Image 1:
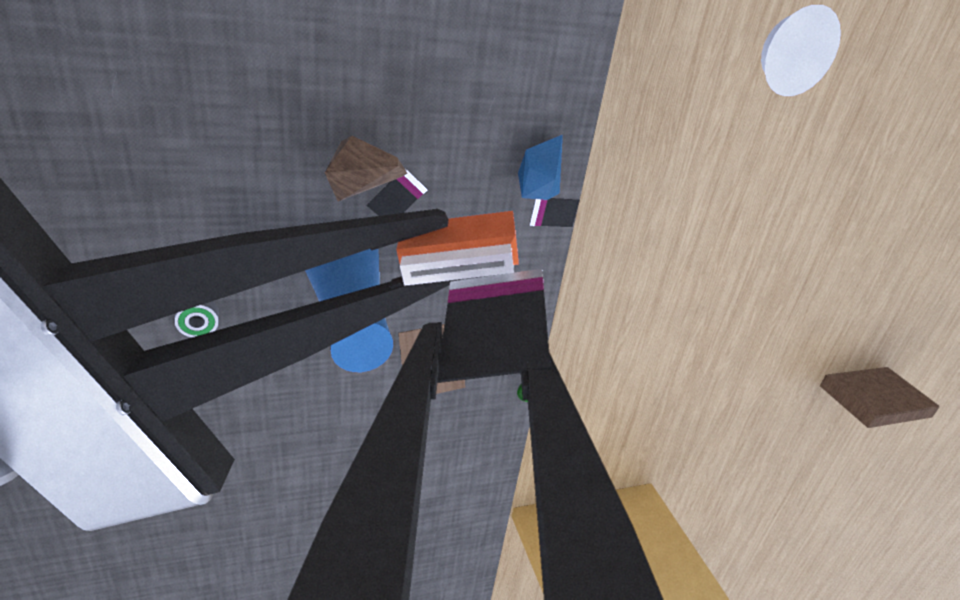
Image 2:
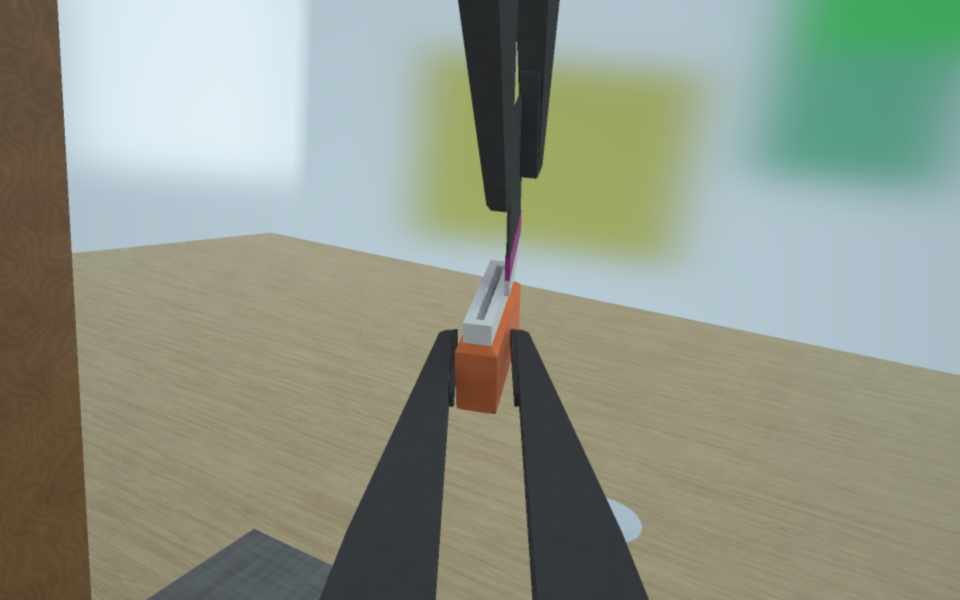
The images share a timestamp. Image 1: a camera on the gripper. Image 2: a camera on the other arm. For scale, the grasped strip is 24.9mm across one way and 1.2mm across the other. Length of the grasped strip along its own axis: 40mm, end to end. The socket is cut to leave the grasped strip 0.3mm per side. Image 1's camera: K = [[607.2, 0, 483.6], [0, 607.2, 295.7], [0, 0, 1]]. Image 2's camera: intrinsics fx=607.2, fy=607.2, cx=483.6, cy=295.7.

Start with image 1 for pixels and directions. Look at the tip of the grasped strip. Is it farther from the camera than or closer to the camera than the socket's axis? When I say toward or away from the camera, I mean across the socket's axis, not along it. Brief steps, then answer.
Image 1: leading end at (496, 277), socket at (457, 269)
Image 2: leading end at (512, 269), socket at (491, 289)
Let g be the gap along the axis, d the offset away from image 1's camera, and s the offset to the right in image 1
s ≈ 10.5 mm
In image 1 it looks 1.3 mm out along the axis: 0.51 g + 0.86 d - 0.05 s = 1.3
In image 2 it looks 5.1 mm out along the axis: 0.87 g - 0.17 d + 0.46 s = 5.1
Solving: g = 0.6 mm, d = 1.7 mm
Answer: farther
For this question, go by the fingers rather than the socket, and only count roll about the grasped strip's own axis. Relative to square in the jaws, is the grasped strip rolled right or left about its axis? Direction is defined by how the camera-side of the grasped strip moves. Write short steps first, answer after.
Across its leading end, its midline runs from (450, 283) to (542, 270)
Square in the fingers, that would run from (449, 275) to (542, 278)
So it's rolled about 11° left
Answer: left
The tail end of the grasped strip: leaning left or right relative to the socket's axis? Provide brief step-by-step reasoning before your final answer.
Leading end at (496, 277)
30 mm back along its center line: (493, 346)
If it were straight, that would be at (498, 345)
The difference has a component of 4.8 px left
At about 4.4 px/mm, that's 4.8 / 4.4 = 1.1 mm
Its tail end leans asin(1.1 / 30) = 2° that way, so its leading end points right
Answer: left
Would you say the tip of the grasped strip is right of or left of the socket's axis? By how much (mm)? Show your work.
Leading end at (496, 277), socket at (457, 269)
Gap along the axis ≈ 0.6 mm
Pushed straight in, it lands at (496, 275)
Its miss has a component of 39.1 px right
Scale that way ≈ 3.72 px/mm
Offset = 39.1 / 3.72 = 10.5 mm
Answer: right, 10.5 mm
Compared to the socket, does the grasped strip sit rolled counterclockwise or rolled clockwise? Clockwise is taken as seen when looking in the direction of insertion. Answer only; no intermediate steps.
counterclockwise
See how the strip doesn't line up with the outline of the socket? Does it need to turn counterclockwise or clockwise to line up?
clockwise
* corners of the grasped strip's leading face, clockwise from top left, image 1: (450, 281), (542, 268), (542, 272), (451, 285)
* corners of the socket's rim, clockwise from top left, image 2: (497, 264), (504, 265), (483, 319), (475, 318)
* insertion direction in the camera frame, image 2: [0.00, 0.86, 0.50]
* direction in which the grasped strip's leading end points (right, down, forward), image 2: [0.00, 0.85, 0.53]
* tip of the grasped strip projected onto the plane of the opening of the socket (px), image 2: (512, 271)
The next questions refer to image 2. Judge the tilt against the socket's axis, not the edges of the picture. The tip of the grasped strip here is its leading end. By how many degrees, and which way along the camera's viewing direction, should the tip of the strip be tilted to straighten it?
2° toward the camera
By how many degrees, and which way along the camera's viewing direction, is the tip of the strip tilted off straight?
2° away from the camera
